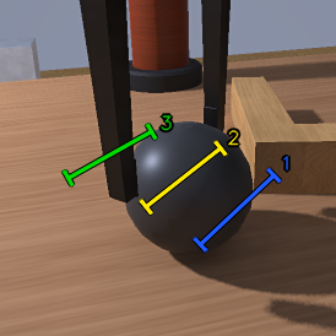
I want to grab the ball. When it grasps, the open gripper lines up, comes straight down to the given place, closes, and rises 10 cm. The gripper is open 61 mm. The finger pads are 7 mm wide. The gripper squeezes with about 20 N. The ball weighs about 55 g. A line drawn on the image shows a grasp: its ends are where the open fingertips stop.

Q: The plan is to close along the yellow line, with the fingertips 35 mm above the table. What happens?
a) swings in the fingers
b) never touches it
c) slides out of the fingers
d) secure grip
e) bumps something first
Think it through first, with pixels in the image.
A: Open fingertips: (146, 206) and (220, 148)
Way in: clear.
The fingers overlap it by 21 mm from their tips.
Width at the pads: 53 mm
Once gripped, the pads press on it about 10° from head-on.
Weight: about 55 g
Center of mass: (187, 186), 1 mm horizontally from the middle of where it's gripped
The pads can hold that.
Answer: d
